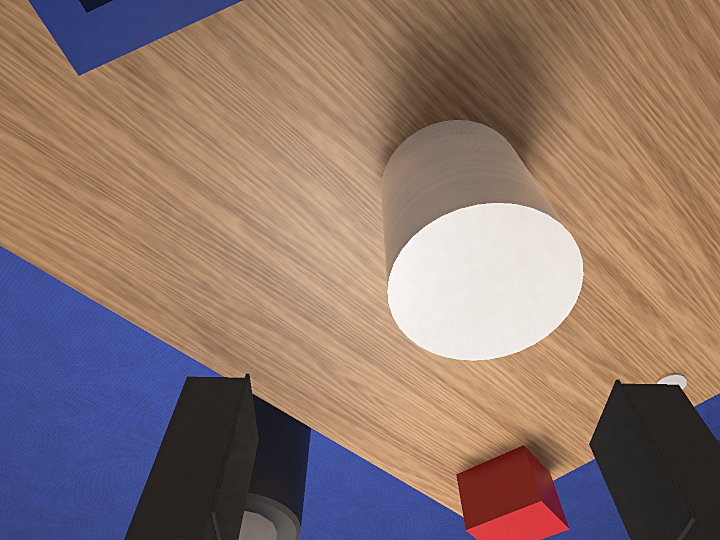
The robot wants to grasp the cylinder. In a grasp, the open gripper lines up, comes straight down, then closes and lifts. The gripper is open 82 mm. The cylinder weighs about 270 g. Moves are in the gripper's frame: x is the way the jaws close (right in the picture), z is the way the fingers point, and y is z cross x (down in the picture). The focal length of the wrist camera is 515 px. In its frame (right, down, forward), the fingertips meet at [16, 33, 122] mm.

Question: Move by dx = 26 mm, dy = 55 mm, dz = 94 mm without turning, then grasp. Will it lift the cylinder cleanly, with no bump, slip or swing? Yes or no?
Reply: No
